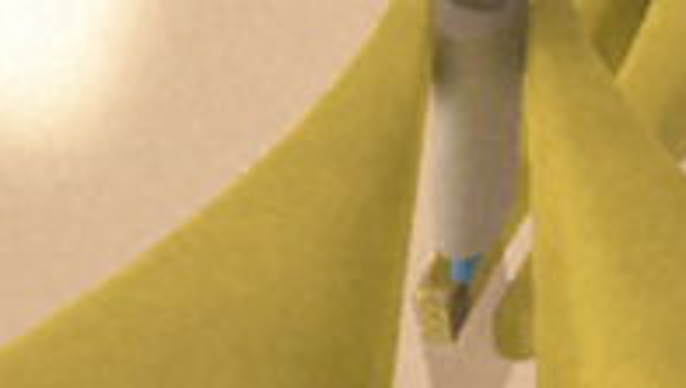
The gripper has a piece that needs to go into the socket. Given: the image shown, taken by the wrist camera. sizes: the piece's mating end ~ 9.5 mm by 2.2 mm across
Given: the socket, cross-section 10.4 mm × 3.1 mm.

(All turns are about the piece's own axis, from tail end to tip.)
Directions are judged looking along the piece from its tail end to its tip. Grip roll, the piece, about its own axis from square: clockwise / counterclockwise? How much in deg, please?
14° clockwise

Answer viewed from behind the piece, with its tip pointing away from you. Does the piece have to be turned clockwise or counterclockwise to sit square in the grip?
counterclockwise

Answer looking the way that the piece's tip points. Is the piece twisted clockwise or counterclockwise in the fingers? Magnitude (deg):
14° clockwise
